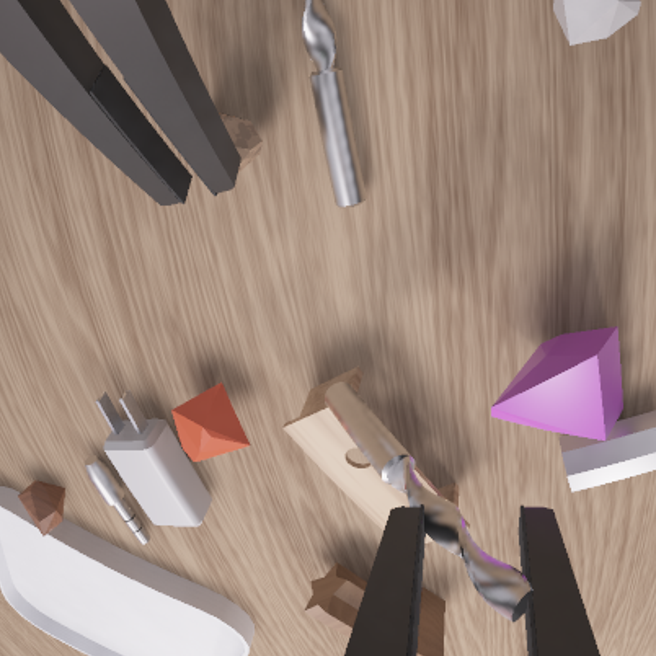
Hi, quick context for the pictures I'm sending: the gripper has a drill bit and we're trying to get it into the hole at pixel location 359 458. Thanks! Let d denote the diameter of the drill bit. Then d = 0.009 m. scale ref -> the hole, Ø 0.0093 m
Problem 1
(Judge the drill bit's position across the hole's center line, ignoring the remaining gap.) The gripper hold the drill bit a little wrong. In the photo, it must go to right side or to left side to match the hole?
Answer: Right side
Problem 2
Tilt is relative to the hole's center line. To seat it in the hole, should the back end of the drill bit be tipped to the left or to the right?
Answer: left
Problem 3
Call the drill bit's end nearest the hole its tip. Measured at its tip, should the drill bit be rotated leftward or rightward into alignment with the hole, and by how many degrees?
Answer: Rightward, 32°
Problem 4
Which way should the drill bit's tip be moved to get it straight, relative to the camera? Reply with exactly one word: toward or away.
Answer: toward
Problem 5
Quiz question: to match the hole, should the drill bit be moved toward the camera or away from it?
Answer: Away from it
